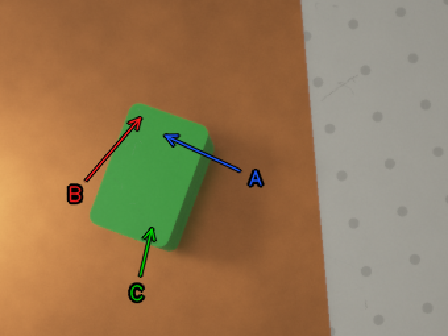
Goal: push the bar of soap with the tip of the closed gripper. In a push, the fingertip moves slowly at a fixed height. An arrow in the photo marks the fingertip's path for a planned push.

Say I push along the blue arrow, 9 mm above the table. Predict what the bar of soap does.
It slides, and turns counterclockwise by about 35° (seen from above).

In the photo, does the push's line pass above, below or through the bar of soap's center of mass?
Above it

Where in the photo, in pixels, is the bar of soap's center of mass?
[154, 180]

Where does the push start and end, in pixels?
From [239, 170] to [165, 135]
